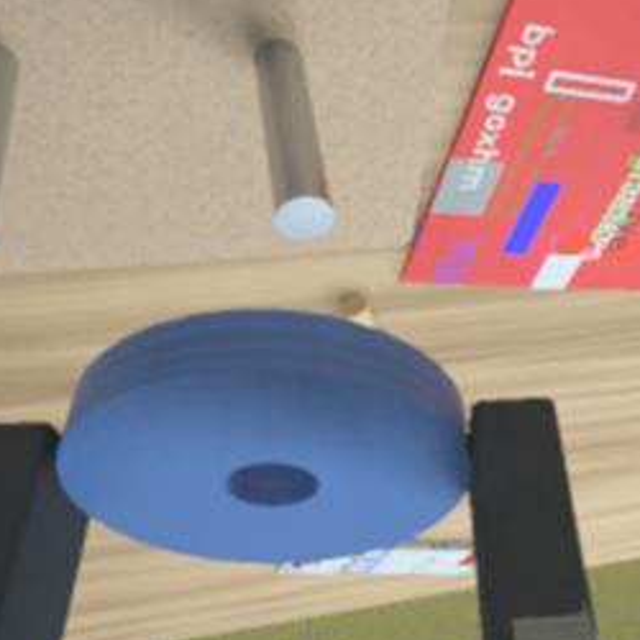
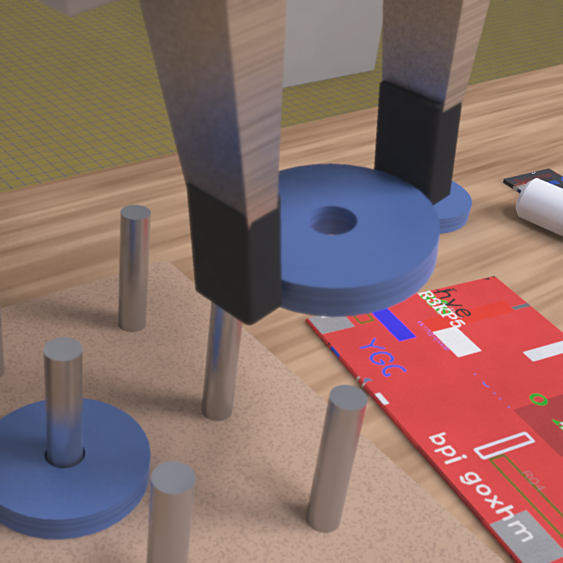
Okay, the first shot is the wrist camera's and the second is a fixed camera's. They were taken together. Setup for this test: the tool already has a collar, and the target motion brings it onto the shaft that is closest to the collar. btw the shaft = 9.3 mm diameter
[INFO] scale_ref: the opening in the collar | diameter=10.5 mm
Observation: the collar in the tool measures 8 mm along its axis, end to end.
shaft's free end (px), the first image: [304, 219]
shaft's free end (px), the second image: [348, 397]
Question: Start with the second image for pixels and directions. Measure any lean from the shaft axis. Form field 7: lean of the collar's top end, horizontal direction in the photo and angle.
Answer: Left, 6°
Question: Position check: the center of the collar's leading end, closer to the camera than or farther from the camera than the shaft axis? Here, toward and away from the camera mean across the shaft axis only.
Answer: closer
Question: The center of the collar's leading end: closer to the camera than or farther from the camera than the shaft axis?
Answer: closer
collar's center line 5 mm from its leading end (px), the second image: [331, 230]
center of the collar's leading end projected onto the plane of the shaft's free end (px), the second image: [306, 393]
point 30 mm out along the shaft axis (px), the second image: [370, 294]
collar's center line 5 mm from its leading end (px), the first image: [273, 465]
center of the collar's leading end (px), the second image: [331, 248]
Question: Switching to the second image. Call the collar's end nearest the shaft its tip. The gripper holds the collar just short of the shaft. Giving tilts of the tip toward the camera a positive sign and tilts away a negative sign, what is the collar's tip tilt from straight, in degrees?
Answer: -7°
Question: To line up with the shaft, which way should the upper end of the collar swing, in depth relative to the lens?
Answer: Away from the lens
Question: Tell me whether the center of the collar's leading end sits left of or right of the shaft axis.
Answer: left
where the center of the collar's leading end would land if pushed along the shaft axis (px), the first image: [250, 191]
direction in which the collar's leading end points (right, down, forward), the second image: [0.01, 0.78, 0.63]
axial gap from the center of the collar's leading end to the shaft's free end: 41 mm
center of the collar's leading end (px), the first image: [276, 427]
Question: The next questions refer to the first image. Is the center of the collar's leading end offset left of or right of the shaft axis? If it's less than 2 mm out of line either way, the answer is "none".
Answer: left
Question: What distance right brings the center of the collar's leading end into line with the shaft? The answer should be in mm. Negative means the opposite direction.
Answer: 8
